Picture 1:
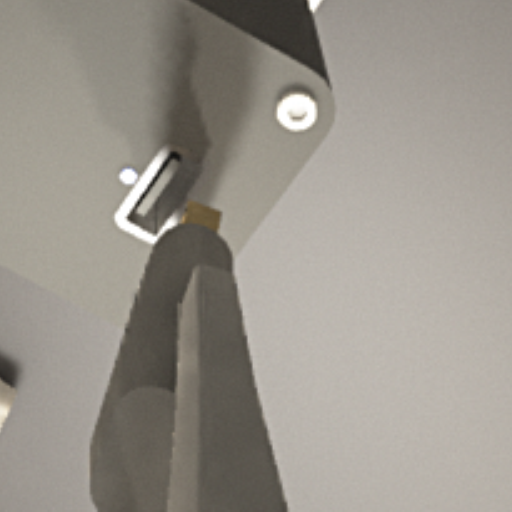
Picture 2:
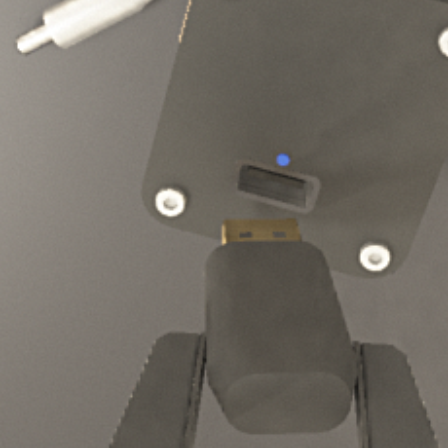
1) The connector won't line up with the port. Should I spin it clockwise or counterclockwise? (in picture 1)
Spin it 14.1° clockwise.
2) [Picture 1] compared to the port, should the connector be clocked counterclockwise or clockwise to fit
clockwise
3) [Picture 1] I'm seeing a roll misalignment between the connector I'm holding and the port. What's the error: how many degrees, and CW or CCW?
14.1° CCW
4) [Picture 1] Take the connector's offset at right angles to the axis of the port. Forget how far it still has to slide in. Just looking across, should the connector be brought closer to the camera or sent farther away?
closer
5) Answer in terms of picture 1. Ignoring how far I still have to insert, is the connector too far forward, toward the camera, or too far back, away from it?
It's too far back.
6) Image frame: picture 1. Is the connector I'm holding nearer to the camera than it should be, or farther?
It's farther than it should be.
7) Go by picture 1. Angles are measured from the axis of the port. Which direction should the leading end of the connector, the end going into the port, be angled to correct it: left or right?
left
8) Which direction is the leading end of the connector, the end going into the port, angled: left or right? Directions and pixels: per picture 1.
right
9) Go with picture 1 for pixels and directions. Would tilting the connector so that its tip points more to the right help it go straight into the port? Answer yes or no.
no
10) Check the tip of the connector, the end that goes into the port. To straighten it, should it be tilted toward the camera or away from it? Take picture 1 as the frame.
Toward the camera
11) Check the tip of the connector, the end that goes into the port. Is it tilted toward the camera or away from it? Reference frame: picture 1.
Away from it
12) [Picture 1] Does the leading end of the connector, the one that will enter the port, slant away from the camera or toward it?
away
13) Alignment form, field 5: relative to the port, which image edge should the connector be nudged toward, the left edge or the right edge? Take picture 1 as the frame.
Left edge
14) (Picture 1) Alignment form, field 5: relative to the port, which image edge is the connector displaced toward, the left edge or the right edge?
Right edge
